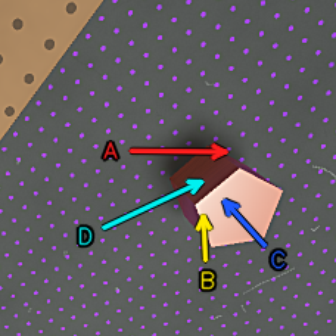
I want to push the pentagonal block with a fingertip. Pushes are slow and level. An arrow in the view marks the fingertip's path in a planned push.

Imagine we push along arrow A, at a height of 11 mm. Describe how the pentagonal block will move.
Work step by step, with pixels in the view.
The push goes from [131, 150] to [225, 151].
In the view, it goes mostly right.
The center of mass is at [221, 196]. Projected to the push's height, it's at [214, 189].
The push's line passes above the center of mass.
Pushing right, above the center of mass, turns it clockwise.
Answer: It slides, and turns clockwise by about 45° (seen from above).
